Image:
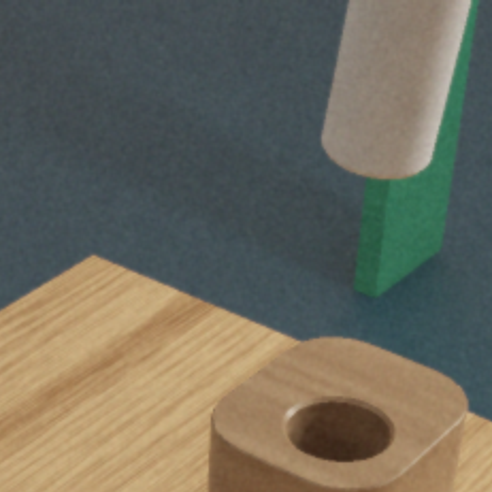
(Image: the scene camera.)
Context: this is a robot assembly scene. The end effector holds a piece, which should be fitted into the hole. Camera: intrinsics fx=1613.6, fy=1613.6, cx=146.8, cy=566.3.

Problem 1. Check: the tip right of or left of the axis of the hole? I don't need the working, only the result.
right
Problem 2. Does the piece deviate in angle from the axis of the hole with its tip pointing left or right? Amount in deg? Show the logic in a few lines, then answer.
Tip at [374, 153]
10 mm back along its center line: [389, 89]
If it were straight, that would be at [382, 87]
The difference has a component of 7.2 px right
At about 7.18 px/mm, that's 7.2 / 7.18 = 1.0 mm
Its tail end leans asin(1.0 / 10) = 6° that way, so its tip points left
So: left, 6°
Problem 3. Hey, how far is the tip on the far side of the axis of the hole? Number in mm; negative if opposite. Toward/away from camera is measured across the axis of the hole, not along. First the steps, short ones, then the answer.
Tip at [374, 153], hole at [338, 428]
Gap along the axis ≈ 44.7 mm
Pushed straight in, it lands at [345, 409]
Its miss has a component of 19.2 px away from the camera
Scale that way ≈ 3.56 px/mm
Offset = 19.2 / 3.56 = 5.4 mm
So: 5.4
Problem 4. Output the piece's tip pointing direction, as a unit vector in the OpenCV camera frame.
[-0.11, 0.73, 0.67]
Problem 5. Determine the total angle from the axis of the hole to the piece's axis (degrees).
6°
